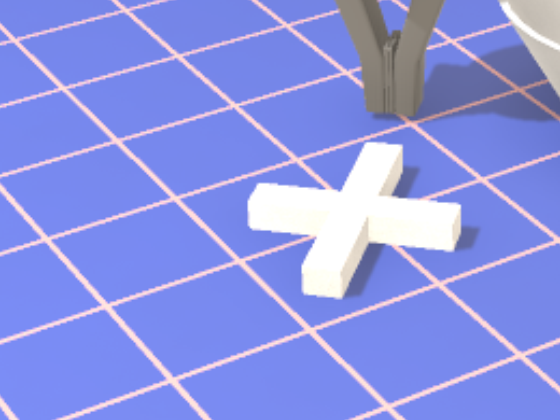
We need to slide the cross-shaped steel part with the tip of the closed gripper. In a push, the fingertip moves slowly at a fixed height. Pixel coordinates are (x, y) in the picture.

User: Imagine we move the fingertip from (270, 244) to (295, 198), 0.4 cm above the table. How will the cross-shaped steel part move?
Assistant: It slides, and turns clockwise by about 30° (seen from above).
